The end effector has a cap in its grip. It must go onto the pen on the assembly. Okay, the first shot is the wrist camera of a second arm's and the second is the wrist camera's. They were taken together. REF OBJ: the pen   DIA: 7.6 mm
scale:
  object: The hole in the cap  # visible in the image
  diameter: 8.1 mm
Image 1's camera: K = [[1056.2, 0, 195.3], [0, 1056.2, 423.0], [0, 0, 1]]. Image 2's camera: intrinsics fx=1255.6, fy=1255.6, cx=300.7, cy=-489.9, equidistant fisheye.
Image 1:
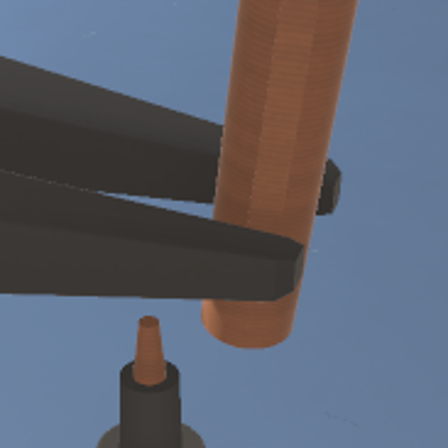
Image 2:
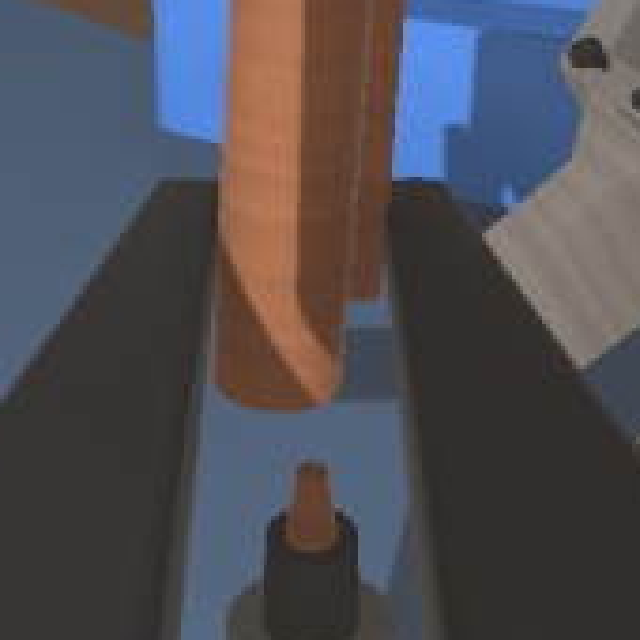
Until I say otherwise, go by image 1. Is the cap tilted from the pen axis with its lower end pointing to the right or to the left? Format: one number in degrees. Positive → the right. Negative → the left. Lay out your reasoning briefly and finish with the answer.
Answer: Lower end at [246, 320]
30 mm back along its center line: [289, 56]
If it were straight, that would be at [261, 42]
The difference has a component of 26.3 px to the right
At about 11.19 px/mm, that's 26.3 / 11.19 = 2.4 mm
Its top leans asin(2.4 / 30) = 5° that way, so its lower end points to the left
=> -5
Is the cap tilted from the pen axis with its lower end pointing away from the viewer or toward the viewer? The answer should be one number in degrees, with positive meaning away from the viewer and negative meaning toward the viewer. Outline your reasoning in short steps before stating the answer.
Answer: If it were straight, the cap would be seen about 56° from end-on
It's seen about 52° from end-on
Its top leans 56 - 52 = 4° toward the viewer, so its lower end points away from the viewer
=> +4
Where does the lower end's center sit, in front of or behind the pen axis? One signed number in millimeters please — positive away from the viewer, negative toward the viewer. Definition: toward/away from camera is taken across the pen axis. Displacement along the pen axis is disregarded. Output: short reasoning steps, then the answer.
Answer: Image 1: lower end at [246, 320], pen at [148, 321]
Image 2: lower end at [275, 380], pen at [311, 471]
Let g be the gap along the axis, d the offset away from image 1's camera, and s the offset to the right in image 1
s ≈ 10.6 mm
In image 1 it looks 0.0 mm out along the axis: 0.83 g + 0.55 d - 0.03 s = 0.0
In image 2 it looks -2.8 mm across the axis (right is positive): -0.95 d - 0.32 s = -2.8
Solving: g = 0.8 mm, d = -0.6 mm
=> -0.6
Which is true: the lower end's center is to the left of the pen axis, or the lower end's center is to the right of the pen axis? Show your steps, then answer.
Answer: Lower end at [246, 320], pen at [148, 321]
Gap along the axis ≈ 0.7 mm
Pushed straight on, it lands at [246, 326]
Its miss has a component of 97.5 px to the right
Scale that way ≈ 9.19 px/mm
Offset = 97.5 / 9.19 = 10.6 mm
=> Right
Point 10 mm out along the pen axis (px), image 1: [147, 240]
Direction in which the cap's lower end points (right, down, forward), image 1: [-0.09, 0.71, 0.69]
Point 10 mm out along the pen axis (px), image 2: [312, 372]
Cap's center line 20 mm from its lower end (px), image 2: [290, 162]
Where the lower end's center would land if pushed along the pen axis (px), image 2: [275, 386]
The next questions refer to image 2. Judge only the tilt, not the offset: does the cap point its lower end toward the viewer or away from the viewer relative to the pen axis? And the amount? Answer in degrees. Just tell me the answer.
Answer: Toward, 6°
